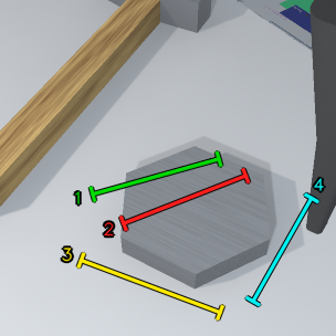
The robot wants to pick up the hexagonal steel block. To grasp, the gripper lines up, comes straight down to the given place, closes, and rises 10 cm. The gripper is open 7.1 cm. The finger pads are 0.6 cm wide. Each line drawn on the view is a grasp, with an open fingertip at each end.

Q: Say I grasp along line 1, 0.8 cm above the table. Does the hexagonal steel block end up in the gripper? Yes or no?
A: No
